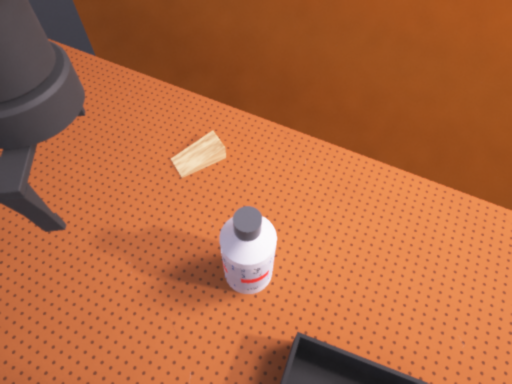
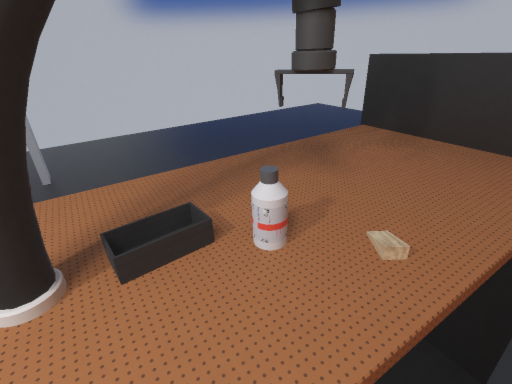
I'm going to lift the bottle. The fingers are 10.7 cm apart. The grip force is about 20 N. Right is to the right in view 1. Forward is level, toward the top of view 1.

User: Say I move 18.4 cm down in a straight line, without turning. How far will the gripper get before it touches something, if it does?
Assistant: All the way
